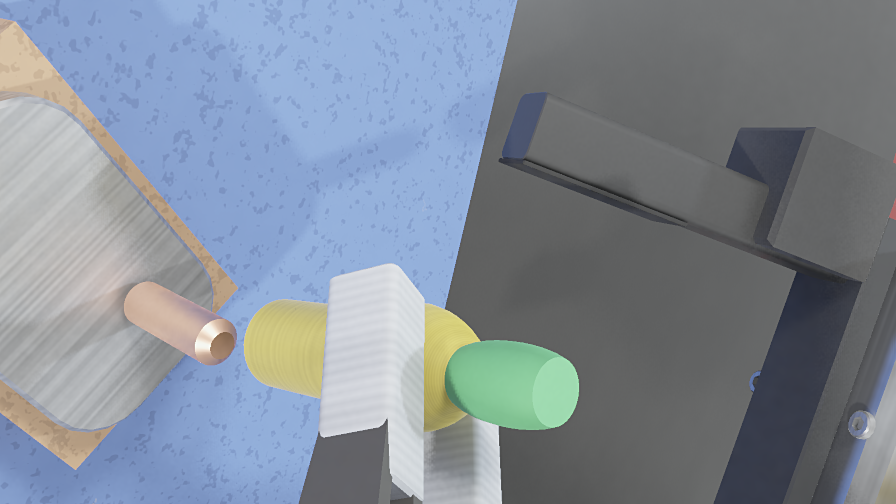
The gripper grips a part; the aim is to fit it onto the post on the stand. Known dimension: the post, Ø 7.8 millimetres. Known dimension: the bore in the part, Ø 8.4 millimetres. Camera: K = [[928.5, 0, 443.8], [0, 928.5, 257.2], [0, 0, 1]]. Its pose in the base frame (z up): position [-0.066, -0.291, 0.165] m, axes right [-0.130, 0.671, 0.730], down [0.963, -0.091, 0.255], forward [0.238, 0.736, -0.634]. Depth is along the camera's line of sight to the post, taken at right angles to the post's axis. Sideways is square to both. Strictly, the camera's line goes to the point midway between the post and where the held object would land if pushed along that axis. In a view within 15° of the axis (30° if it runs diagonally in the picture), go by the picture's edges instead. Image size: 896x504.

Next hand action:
Swing the part's rear end 8.7° down in the image and 12.1° farther from the camera, pivoting on its leading end. Move the part 4.6 mm down in the image and 5.2 mm closer to the camera. Then guide it straight on.

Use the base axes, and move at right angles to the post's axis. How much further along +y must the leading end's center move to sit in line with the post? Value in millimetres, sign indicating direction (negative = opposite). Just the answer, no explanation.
-6.8

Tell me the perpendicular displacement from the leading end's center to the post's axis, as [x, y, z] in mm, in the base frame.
[1.3, -6.8, 0.0]

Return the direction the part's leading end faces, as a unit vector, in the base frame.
[0.24, 0.10, -0.97]

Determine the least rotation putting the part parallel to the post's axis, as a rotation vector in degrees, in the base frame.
[-6, 14, 0]

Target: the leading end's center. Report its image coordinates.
(282,343)

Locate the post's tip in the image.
(222,345)

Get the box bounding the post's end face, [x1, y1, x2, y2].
[210, 332, 234, 359]

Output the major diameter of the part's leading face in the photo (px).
89

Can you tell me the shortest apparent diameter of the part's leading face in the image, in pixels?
75

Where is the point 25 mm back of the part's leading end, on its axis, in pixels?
(380,360)

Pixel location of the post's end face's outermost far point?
(232,350)

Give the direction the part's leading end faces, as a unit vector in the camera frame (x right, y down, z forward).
[-0.67, -0.03, 0.74]

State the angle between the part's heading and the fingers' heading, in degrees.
62.7

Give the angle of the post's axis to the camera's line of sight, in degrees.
40.6

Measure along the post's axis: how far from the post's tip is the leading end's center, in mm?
6.1 mm

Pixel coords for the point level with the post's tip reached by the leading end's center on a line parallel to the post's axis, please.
(258,331)
